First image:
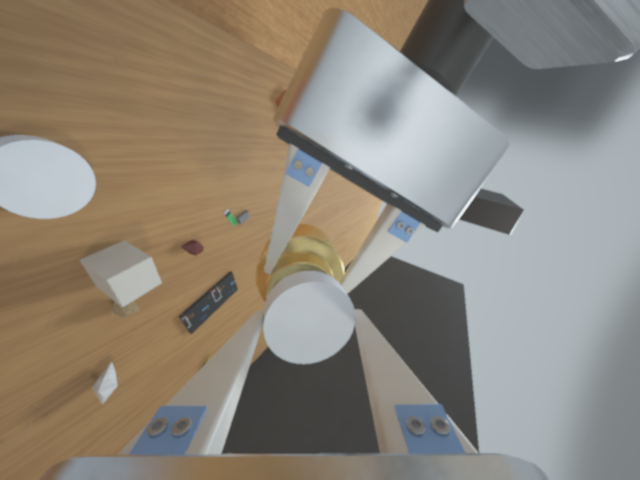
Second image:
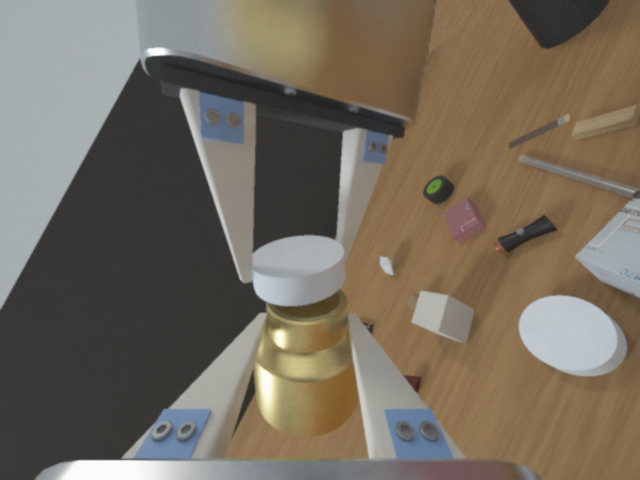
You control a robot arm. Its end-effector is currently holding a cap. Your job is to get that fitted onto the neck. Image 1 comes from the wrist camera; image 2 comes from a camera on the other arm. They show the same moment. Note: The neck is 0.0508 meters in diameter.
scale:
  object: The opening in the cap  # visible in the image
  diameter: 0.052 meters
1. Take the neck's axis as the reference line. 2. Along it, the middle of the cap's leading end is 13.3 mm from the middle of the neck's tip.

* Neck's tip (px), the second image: (307, 297)
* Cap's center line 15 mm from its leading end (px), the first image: (310, 322)
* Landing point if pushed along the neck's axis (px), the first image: (305, 299)
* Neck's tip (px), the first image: (301, 295)
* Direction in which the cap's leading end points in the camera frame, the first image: [-0.21, -0.26, 0.94]
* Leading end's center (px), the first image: (306, 309)
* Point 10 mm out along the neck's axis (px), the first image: (301, 303)
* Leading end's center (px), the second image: (300, 277)
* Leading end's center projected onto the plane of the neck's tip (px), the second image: (300, 296)
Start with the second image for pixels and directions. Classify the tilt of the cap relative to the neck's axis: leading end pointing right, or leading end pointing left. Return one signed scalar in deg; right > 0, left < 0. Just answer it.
5
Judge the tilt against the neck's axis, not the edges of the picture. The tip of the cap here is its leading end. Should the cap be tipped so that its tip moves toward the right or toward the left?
Its tip should move toward the left.
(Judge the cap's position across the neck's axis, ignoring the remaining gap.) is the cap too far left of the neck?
yes
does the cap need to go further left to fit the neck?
no
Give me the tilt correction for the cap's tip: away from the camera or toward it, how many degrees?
Toward the camera, 4°
